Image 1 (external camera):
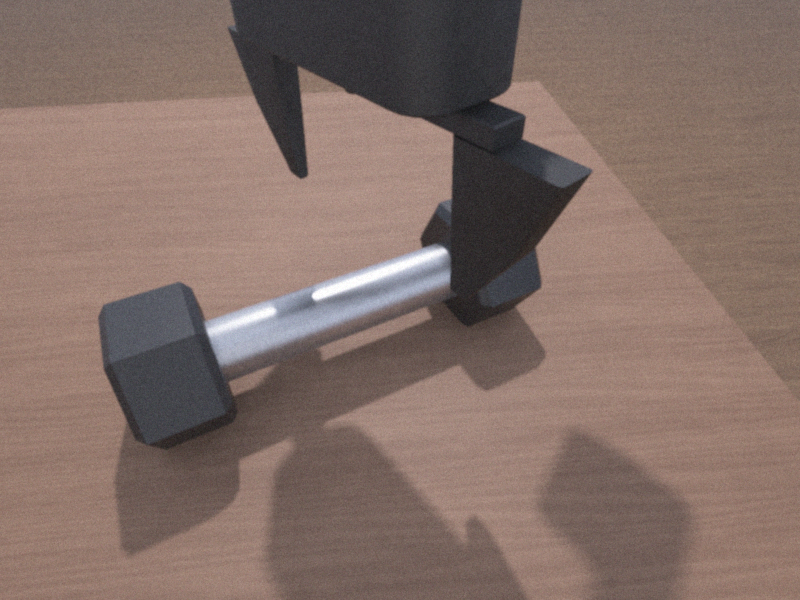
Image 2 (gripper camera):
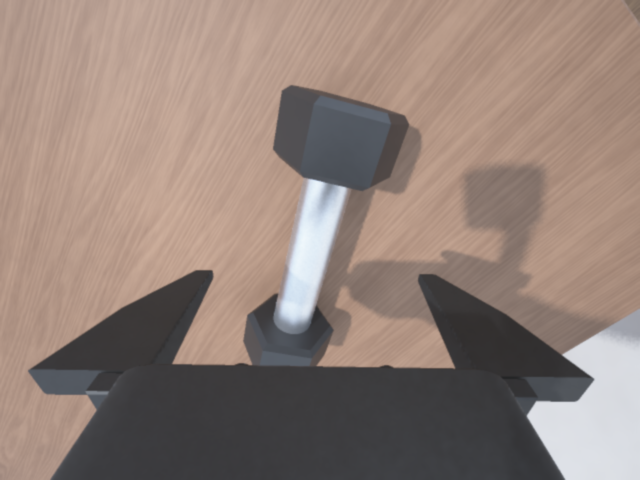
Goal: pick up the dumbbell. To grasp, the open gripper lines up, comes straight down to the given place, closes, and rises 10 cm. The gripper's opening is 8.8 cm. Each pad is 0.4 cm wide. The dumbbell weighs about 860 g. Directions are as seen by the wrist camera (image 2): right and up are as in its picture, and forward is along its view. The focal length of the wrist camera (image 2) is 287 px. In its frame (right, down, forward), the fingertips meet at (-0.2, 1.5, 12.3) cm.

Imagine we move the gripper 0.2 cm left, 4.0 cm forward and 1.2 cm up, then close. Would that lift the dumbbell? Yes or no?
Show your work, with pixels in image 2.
Open fingertips: (236, 243) and (390, 246)
Their height above the table: 2.0 cm
Way in: clear.
The fingers overlap it by 1.7 cm from their tips.
Width at the pads: 2.5 cm
Once gripped, the pads press on it about 10° from head-on.
Weight: about 860 g
Center of mass: (308, 255), 0.5 cm horizontally from the middle of where it's gripped
The pads can hold that.
Answer: Yes
